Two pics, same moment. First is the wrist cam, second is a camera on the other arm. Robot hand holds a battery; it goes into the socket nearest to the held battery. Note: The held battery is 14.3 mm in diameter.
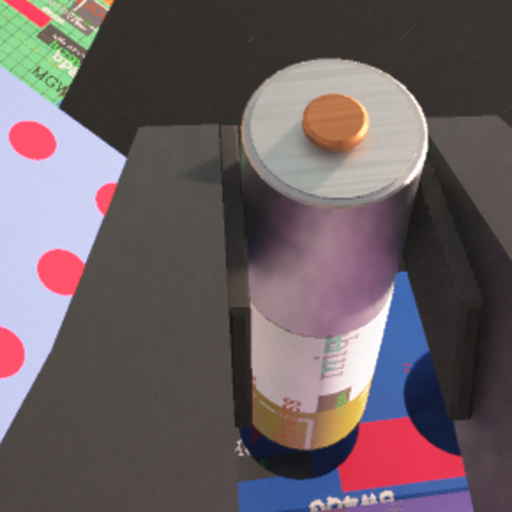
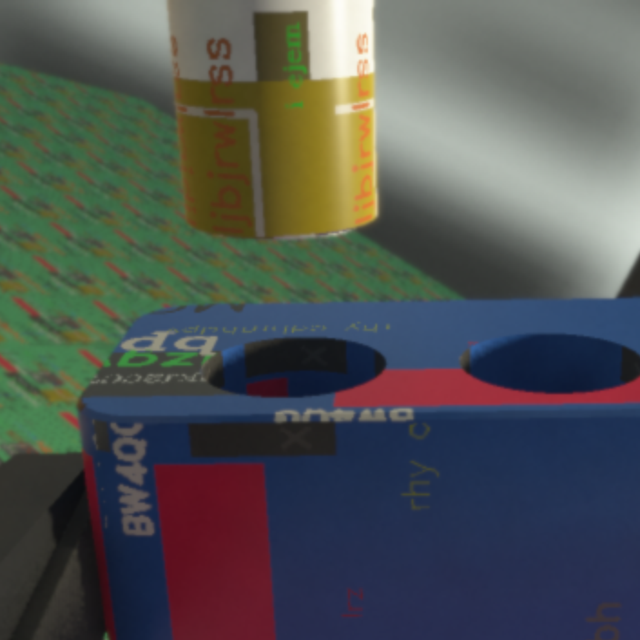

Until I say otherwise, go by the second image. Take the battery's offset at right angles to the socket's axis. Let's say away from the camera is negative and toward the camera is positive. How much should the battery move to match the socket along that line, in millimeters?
-1 mm

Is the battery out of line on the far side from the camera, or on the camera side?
On the camera side, 1 mm.

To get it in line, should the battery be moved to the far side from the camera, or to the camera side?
To the far side from the camera, 1 mm.
